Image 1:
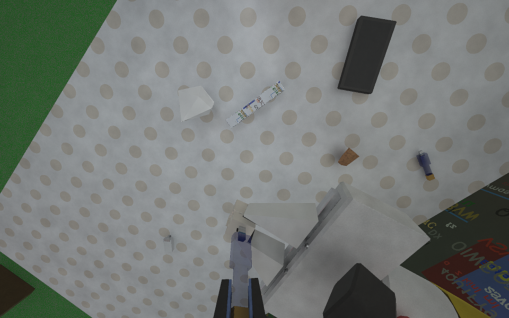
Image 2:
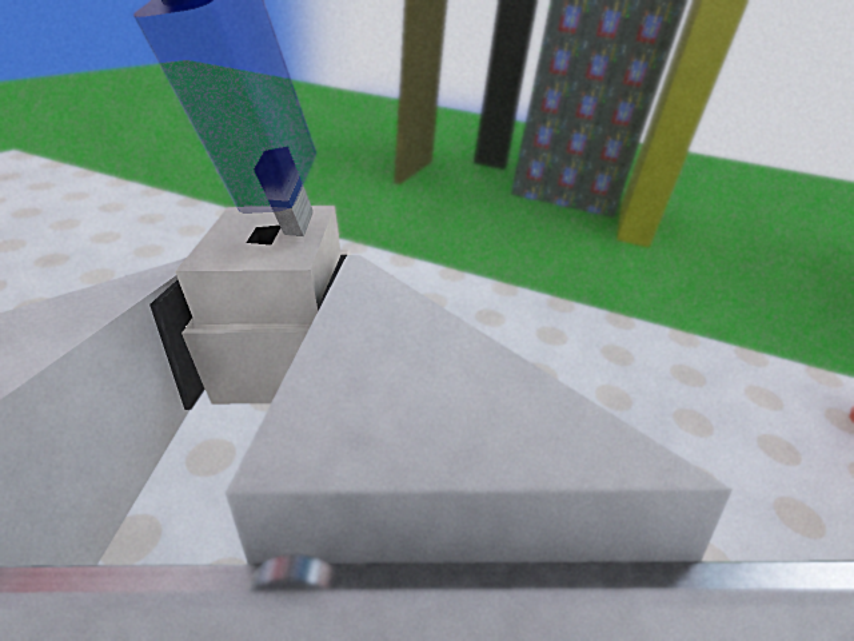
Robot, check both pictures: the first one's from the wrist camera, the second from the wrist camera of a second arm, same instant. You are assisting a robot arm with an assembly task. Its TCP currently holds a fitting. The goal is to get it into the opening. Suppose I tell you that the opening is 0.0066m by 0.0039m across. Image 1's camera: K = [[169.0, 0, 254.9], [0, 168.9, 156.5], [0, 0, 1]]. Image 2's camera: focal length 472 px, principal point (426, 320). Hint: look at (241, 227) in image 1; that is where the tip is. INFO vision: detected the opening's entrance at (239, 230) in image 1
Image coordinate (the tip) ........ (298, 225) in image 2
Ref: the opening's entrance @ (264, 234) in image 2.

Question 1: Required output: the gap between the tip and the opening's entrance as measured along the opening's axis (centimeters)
0.14 cm
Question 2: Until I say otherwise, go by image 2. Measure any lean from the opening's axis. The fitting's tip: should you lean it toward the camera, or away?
toward
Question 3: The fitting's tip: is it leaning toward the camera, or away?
away
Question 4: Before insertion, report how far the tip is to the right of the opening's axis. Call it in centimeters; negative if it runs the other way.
0.51
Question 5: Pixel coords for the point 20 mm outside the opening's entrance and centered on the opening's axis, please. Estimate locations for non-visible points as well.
(228, 86)
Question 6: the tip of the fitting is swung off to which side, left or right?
right
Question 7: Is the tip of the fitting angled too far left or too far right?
Too far right
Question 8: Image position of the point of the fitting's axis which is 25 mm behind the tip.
(218, 39)
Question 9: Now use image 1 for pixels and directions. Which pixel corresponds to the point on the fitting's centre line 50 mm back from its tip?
(239, 306)
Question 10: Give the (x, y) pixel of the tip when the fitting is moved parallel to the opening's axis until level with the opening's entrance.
(241, 226)
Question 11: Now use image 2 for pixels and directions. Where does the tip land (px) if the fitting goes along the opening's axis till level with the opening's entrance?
(300, 233)
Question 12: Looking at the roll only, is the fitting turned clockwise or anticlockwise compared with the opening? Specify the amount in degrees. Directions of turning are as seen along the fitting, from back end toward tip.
Clockwise, 6°
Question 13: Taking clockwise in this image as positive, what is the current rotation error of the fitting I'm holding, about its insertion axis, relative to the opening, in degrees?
+6°
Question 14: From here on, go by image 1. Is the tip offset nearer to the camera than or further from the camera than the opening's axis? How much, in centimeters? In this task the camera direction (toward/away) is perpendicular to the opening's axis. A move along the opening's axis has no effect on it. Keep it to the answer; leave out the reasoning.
Nearer, 0.53 cm
